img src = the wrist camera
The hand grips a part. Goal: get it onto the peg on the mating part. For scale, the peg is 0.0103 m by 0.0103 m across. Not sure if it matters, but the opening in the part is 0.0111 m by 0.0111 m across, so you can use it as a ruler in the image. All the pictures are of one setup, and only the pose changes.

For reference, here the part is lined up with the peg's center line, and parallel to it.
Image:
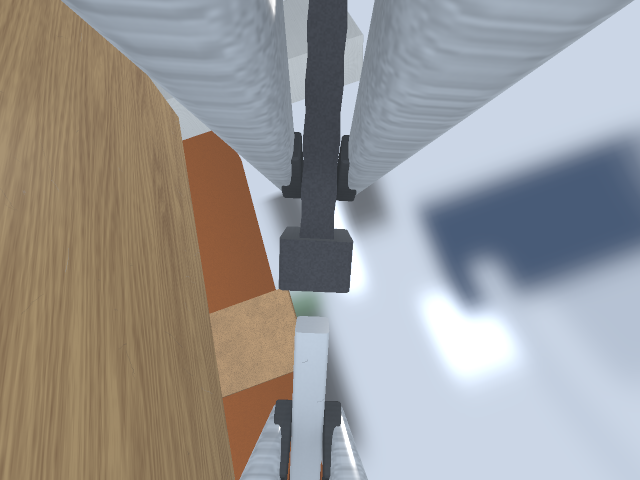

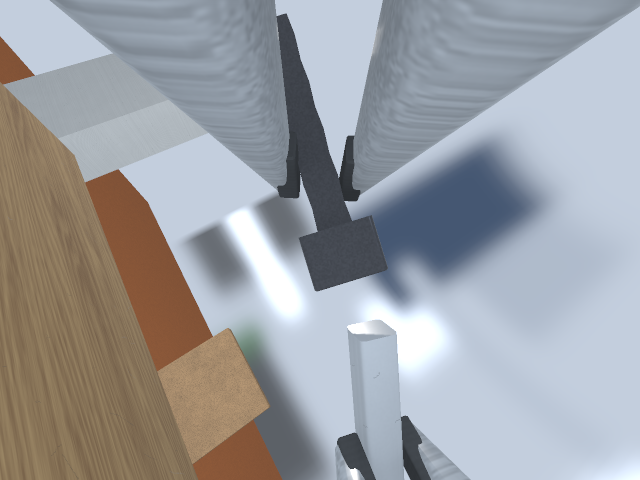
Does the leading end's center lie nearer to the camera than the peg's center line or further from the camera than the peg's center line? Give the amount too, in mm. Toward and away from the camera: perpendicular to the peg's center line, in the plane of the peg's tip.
6.8 mm further
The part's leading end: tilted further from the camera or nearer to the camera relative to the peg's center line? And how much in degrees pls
6° nearer
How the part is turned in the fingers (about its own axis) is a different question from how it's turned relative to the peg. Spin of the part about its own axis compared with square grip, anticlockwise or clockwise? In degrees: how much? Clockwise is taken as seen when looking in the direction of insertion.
2° clockwise
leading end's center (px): (349, 276)
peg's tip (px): (371, 329)

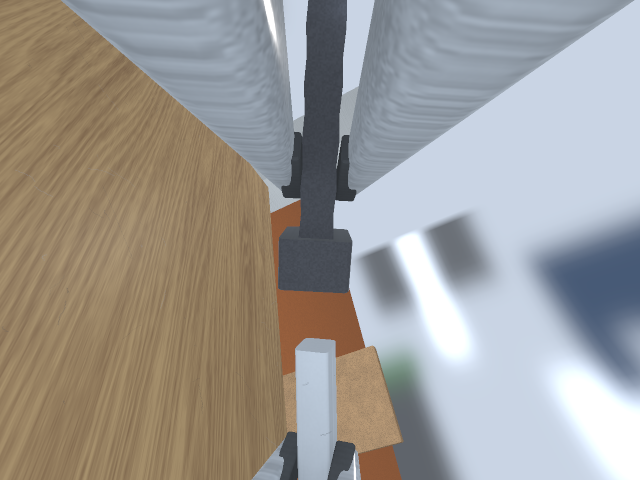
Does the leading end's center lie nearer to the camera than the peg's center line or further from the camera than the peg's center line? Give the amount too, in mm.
0.1 mm nearer
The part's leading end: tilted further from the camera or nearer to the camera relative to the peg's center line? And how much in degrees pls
11° further
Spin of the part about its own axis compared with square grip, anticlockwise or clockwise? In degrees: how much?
1° clockwise
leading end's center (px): (314, 279)
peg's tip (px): (315, 344)

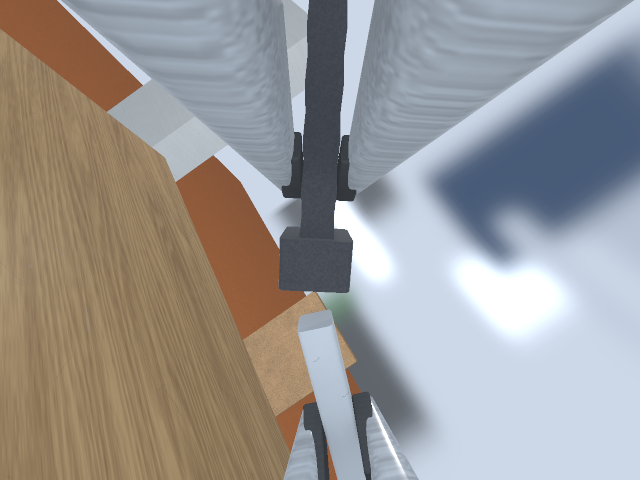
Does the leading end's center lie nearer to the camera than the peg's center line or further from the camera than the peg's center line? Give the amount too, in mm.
3.2 mm further
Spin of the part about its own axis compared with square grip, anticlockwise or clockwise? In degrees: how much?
0°
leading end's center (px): (314, 279)
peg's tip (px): (314, 320)

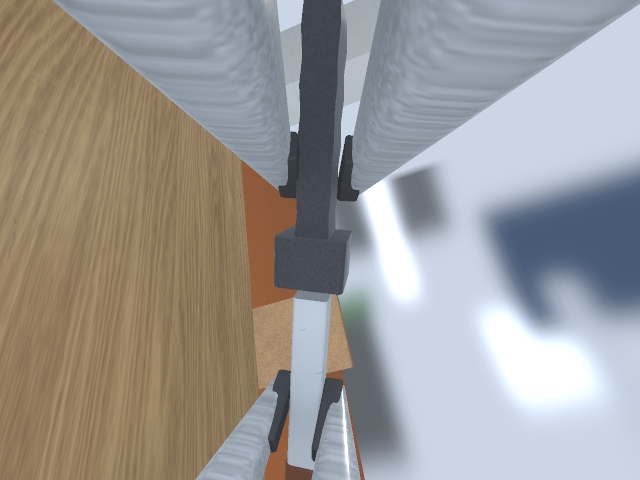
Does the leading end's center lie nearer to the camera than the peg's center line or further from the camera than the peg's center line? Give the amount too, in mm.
0.2 mm nearer
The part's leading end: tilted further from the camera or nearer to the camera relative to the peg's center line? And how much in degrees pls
0°
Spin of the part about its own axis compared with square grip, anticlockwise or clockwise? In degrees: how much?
11° clockwise
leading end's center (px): (314, 279)
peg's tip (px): (313, 293)
